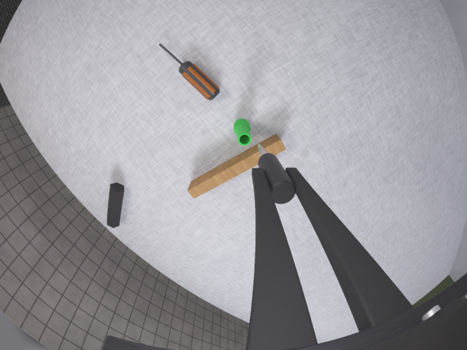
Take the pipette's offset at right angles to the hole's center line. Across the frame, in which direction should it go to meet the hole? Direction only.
left
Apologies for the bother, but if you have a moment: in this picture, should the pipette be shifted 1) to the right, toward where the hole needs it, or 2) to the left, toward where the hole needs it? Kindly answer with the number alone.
2
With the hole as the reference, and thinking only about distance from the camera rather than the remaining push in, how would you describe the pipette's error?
Further from the camera than the target
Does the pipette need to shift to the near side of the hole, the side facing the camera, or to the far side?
near
